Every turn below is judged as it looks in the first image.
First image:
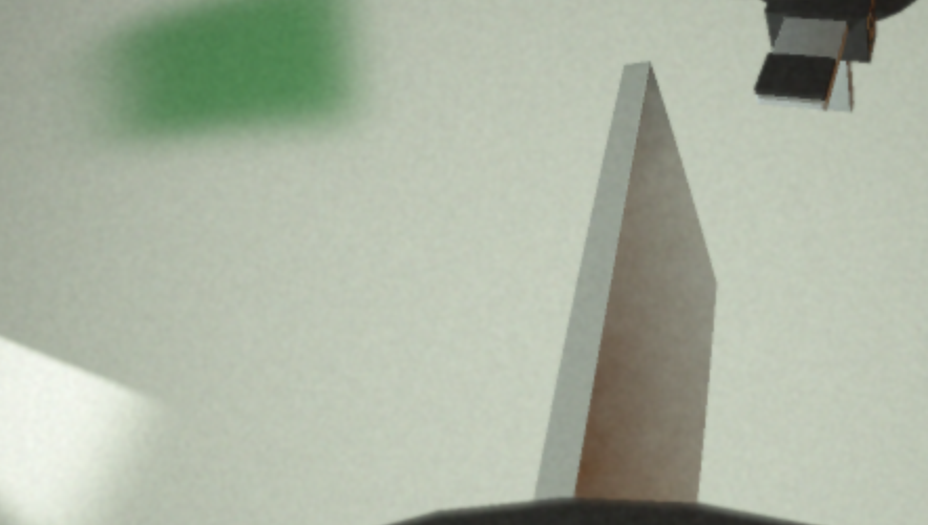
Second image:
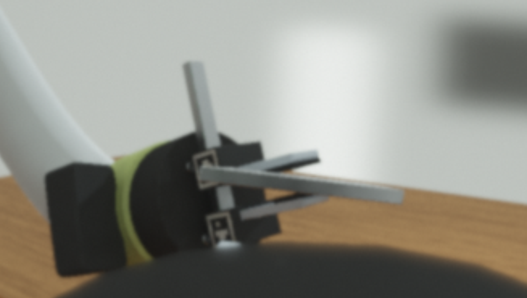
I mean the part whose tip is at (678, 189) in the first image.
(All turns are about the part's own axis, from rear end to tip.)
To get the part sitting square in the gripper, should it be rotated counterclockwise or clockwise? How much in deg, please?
20 degrees clockwise
